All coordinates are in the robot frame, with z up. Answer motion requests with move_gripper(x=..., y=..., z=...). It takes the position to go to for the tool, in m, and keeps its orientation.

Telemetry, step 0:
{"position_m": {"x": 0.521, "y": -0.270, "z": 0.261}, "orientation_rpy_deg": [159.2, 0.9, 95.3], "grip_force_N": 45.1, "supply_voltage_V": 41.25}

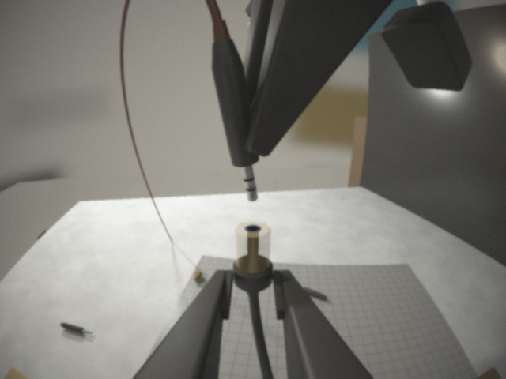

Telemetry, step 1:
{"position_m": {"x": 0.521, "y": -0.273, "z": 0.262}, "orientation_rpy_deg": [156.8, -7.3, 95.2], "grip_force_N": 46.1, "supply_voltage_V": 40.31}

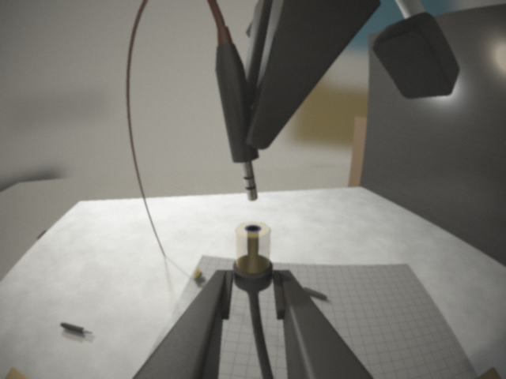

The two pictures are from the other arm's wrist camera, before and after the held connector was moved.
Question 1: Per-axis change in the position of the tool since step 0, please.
{"x": 0.000, "y": -0.003, "z": 0.001}

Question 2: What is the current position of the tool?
{"x": 0.521, "y": -0.273, "z": 0.262}

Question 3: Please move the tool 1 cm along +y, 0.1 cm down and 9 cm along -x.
move_gripper(x=0.431, y=-0.263, z=0.261)

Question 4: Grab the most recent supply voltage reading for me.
40.31 V
